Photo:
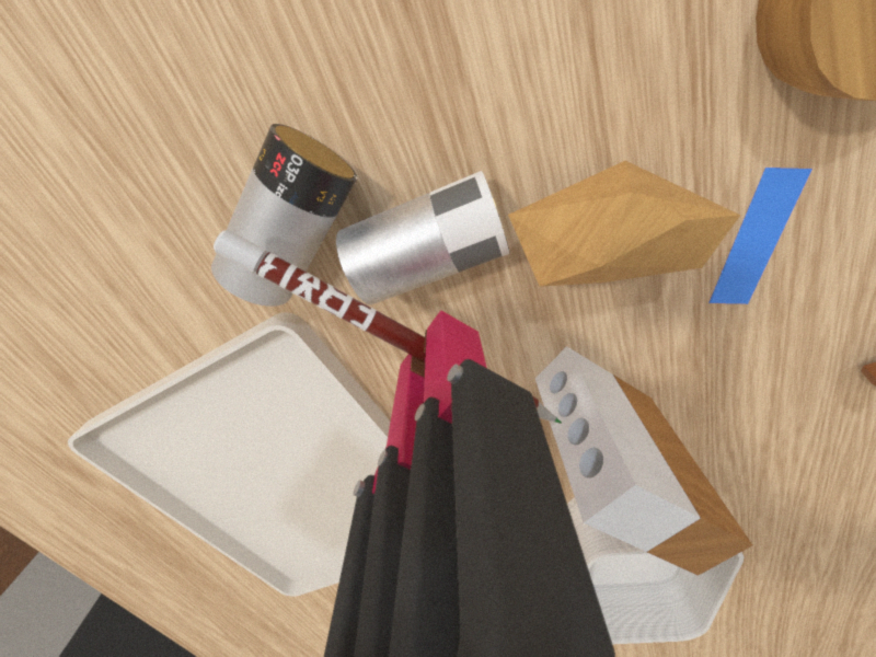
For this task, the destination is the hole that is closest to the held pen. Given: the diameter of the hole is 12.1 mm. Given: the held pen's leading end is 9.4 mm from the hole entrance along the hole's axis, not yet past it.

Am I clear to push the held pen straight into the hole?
Yes. It's lined up and straight, so push it straight in.
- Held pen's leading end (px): (561, 422)
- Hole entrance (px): (578, 431)
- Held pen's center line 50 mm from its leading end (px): (462, 369)
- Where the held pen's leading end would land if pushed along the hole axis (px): (577, 431)
